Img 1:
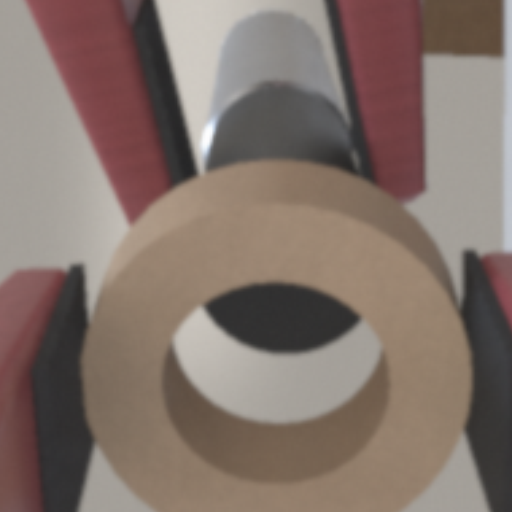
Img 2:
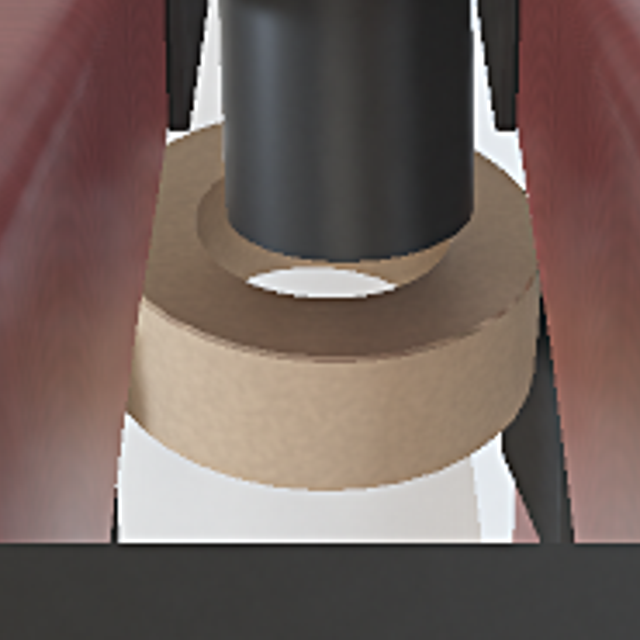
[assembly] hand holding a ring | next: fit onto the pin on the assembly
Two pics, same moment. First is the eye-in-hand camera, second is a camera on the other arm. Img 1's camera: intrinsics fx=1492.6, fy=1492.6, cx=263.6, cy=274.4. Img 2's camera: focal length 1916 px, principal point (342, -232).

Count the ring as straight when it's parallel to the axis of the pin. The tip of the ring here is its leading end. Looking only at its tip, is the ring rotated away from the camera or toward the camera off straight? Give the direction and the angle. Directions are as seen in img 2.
Toward the camera, 8°

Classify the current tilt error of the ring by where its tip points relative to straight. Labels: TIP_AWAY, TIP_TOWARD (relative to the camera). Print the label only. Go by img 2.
TIP_TOWARD

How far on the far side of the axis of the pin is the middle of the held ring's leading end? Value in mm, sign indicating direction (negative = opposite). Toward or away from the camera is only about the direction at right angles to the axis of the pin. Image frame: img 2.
5

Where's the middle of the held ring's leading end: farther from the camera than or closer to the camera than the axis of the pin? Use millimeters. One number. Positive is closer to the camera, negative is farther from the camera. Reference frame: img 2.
-5

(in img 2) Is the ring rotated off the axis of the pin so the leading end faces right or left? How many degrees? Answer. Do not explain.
right, 3°

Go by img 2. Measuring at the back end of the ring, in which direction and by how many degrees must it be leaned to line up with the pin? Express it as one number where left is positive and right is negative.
-3°

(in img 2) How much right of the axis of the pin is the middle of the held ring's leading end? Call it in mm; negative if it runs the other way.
-2

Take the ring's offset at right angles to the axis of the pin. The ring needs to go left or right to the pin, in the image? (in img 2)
Right
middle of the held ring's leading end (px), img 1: (278, 330)
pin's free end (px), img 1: (286, 263)
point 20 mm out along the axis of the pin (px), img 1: (291, 325)
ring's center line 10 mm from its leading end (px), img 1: (276, 379)
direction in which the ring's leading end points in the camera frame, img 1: [0.03, -0.40, 0.92]
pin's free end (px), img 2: (349, 204)
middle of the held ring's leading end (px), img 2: (324, 220)
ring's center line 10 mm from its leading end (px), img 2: (319, 327)
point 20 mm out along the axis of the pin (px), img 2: (354, 444)
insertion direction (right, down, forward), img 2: [-0.02, -0.98, -0.22]
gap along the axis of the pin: 4 mm
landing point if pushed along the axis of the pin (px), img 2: (323, 175)
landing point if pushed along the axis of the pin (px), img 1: (277, 318)

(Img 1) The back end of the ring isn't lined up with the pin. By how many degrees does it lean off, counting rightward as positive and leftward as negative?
-2°

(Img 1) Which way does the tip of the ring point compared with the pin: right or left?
Right

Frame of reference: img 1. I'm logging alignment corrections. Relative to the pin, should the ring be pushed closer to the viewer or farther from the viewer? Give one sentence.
It should be pushed closer to the viewer.
